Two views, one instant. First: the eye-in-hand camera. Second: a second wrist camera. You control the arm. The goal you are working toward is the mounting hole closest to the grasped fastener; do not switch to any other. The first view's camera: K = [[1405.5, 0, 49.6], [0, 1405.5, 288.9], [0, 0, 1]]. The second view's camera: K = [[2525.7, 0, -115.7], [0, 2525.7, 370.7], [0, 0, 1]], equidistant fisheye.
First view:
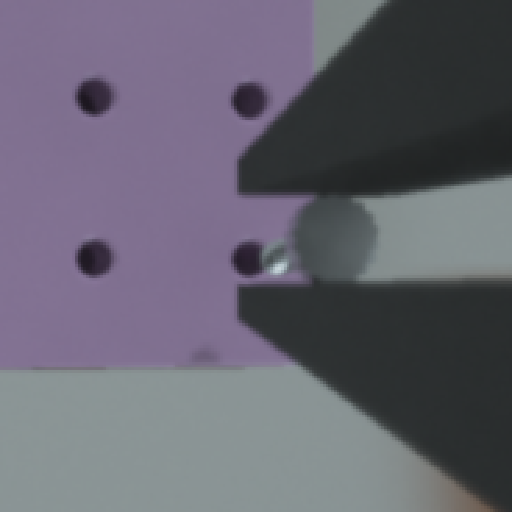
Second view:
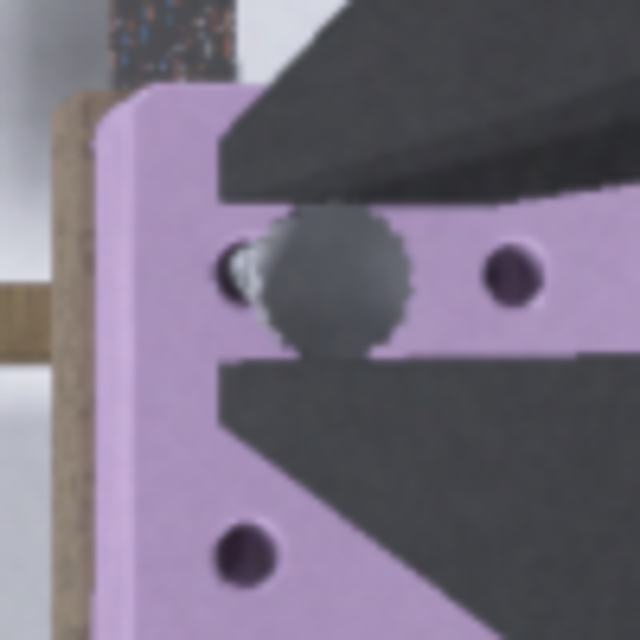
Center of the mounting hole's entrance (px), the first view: (250,259)
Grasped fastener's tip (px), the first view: (276,258)
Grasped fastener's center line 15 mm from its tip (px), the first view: (322,243)
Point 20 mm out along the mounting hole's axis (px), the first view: (308,255)
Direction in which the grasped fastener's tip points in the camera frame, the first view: [-0.16, 0.08, 0.98]
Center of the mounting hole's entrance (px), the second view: (248,272)
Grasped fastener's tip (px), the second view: (261,267)
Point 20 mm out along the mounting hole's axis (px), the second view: (320,259)
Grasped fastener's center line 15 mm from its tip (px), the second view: (318,278)
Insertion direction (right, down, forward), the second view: [-0.08, 0.00, 1.00]
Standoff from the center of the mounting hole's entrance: 7.3 mm
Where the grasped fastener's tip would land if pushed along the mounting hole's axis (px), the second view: (237,271)
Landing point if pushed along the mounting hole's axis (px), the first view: (256,259)

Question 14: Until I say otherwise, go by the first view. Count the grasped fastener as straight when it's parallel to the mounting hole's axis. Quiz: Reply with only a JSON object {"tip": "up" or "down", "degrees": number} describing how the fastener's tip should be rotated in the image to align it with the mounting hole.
{"tip": "up", "degrees": 5}

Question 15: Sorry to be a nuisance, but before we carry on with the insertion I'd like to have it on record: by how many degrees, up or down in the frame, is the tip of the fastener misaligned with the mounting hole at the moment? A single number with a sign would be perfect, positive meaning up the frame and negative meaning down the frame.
-5°

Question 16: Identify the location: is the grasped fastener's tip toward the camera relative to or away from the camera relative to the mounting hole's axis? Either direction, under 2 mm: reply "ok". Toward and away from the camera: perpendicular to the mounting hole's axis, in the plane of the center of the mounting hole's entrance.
ok

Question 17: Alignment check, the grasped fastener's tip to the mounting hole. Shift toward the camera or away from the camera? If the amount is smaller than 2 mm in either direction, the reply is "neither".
neither

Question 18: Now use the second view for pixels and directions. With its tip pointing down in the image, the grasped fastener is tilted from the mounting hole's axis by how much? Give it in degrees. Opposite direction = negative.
-5

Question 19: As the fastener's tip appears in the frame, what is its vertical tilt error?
Tip tilted up

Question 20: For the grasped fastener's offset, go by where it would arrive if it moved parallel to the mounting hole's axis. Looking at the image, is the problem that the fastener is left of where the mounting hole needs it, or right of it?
It's left of it.

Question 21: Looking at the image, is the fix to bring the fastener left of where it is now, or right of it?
The fix is to bring it right.
